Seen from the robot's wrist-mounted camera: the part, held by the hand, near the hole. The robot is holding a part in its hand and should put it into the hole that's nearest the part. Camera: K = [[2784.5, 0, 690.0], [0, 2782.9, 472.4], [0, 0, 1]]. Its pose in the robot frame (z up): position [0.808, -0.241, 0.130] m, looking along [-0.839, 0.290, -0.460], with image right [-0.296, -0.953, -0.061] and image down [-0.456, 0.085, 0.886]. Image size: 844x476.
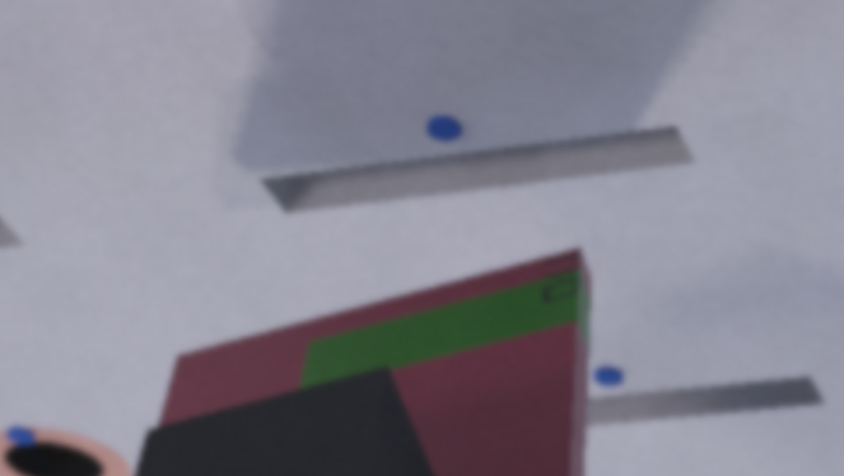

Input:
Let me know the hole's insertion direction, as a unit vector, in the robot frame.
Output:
[0.00, 0.00, -1.00]
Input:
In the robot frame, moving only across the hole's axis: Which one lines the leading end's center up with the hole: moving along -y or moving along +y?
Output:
-y
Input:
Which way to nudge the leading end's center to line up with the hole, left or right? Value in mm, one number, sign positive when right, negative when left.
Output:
4
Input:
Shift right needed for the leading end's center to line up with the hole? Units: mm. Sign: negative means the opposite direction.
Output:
4
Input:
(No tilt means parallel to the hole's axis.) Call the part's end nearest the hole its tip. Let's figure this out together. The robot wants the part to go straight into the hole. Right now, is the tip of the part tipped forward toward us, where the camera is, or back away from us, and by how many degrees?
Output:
Back away from us, 29 degrees.
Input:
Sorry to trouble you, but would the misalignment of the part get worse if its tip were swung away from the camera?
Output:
Yes
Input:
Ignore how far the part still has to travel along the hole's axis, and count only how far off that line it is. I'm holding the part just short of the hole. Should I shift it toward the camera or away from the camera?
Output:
I should shift it toward the camera.
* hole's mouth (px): (474, 171)
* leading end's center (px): (383, 315)
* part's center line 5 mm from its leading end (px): (375, 361)
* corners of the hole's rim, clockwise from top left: (258, 178), (676, 125), (696, 163), (285, 213)
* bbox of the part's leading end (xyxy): [177, 244, 592, 383]
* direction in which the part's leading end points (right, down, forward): [-0.01, -0.56, 0.83]
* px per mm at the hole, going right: 17.4
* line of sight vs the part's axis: 31°
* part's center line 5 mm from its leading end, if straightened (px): (373, 392)
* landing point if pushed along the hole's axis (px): (402, 167)
